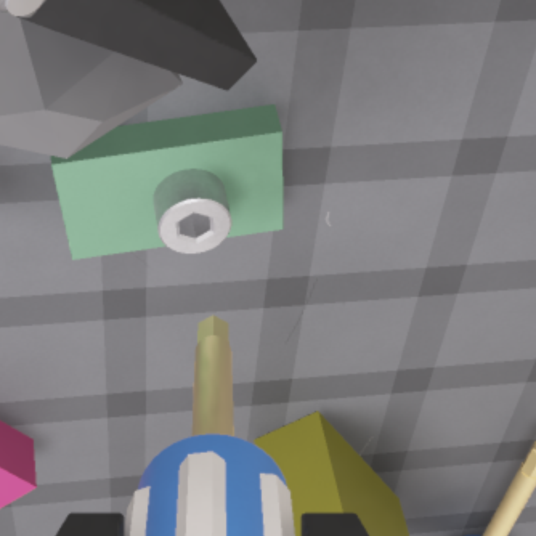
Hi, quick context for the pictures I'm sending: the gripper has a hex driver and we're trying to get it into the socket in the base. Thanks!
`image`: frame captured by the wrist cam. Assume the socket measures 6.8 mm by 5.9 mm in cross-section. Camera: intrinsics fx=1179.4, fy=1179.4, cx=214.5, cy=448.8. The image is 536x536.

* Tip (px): (213, 330)
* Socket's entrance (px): (195, 228)
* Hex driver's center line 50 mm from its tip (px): (212, 463)
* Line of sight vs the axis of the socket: 45°
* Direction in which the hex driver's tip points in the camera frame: [0.00, -0.47, 0.88]
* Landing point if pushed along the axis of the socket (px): (195, 237)

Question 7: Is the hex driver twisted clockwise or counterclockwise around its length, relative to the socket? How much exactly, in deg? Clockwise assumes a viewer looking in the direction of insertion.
Clockwise, 5°

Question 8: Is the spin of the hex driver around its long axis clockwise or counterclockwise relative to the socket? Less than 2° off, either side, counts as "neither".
Clockwise

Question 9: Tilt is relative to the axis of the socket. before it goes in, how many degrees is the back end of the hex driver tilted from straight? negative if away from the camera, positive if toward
+28°

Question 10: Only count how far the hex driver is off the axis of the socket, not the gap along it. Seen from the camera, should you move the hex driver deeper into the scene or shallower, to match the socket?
Shallower

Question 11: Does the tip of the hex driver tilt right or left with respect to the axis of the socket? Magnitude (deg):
Right, 4°

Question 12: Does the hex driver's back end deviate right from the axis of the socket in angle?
No
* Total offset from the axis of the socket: 3 mm
